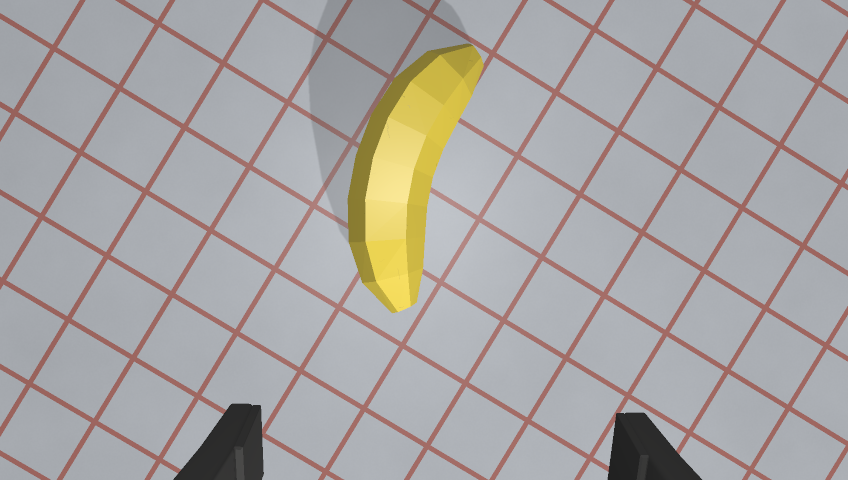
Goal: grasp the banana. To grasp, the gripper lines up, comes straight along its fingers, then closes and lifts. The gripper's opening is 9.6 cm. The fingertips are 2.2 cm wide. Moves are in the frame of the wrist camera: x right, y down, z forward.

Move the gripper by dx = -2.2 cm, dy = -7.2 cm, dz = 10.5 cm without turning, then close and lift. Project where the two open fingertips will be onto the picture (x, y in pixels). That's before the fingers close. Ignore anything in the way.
(272, 201) and (491, 207)

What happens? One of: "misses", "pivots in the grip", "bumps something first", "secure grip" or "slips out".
secure grip
